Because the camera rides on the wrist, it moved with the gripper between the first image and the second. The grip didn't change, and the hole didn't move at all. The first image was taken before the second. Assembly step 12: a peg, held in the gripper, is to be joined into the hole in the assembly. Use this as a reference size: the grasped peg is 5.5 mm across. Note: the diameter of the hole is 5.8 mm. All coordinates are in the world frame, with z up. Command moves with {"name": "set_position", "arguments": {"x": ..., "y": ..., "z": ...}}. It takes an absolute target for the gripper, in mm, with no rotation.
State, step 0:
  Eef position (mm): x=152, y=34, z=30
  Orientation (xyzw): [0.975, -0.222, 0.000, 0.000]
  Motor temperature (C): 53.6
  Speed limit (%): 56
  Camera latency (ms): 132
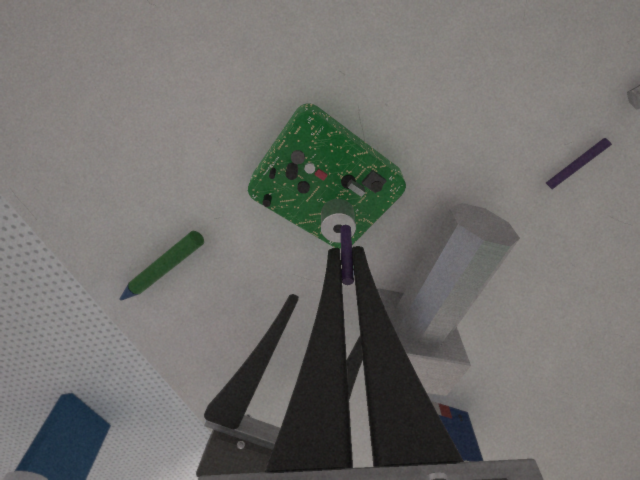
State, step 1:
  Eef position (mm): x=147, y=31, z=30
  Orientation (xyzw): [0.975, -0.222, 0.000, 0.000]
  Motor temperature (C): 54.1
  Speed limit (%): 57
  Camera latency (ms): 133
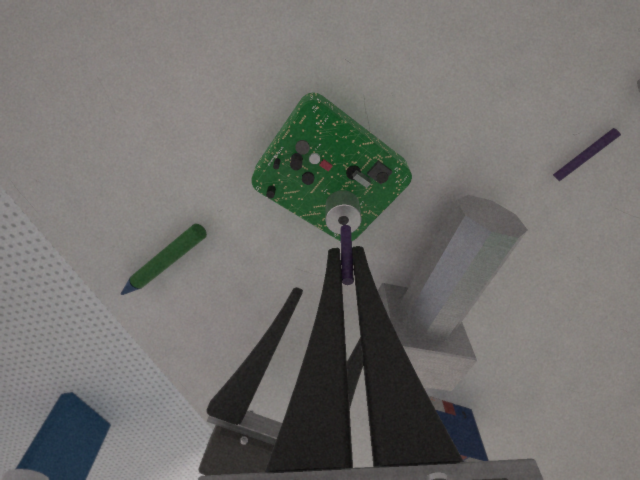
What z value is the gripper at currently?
30
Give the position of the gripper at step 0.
x=152, y=34, z=30
